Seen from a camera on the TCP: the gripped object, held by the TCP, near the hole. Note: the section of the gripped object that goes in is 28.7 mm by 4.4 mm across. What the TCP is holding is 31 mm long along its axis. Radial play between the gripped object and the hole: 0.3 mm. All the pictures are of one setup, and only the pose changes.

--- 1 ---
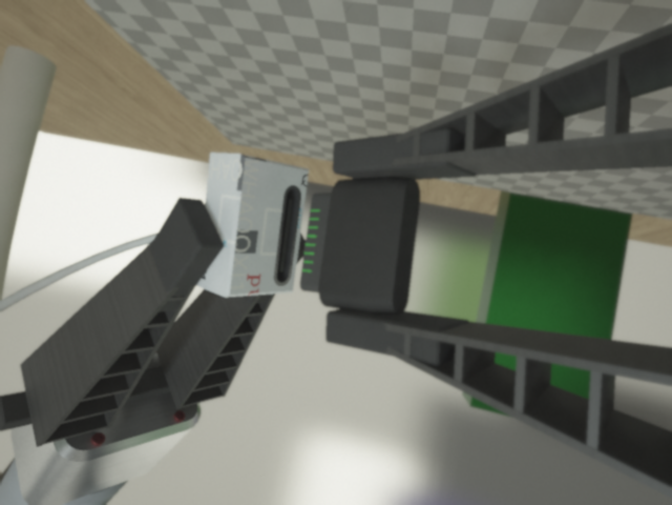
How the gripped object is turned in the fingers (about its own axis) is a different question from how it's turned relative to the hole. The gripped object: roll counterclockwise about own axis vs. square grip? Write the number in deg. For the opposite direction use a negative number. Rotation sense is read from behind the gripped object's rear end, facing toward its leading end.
-9
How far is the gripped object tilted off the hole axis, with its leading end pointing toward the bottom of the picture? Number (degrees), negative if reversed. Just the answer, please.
7
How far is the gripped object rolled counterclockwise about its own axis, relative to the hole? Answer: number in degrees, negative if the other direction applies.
-9
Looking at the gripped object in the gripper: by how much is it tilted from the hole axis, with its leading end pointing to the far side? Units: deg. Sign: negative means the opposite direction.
-3
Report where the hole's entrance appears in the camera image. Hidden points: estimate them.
[287, 236]

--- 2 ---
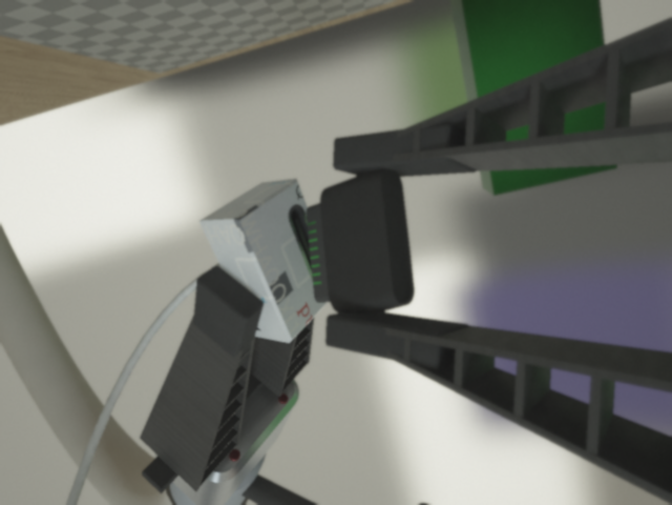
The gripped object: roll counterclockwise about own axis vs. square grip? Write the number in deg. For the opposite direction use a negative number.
1
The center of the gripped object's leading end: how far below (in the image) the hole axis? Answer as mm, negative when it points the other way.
0
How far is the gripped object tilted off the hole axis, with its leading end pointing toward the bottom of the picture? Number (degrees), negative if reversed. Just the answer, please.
9
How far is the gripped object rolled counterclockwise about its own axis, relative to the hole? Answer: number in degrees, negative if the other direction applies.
-31
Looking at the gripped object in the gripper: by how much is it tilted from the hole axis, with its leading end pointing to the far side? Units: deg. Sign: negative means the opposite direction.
9
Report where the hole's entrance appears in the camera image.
[310, 253]

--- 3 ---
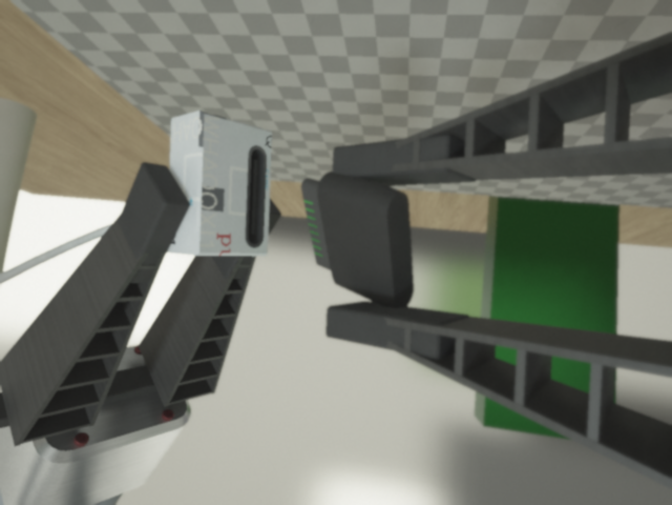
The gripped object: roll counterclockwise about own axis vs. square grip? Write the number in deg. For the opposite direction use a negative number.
31
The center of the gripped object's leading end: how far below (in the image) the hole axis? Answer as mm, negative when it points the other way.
8
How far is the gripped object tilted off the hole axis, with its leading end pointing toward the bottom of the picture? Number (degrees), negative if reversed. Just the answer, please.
-14
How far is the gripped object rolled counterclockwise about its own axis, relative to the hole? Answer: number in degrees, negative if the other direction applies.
31
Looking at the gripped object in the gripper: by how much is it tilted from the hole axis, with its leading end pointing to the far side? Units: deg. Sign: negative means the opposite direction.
2
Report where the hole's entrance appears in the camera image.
[256, 197]
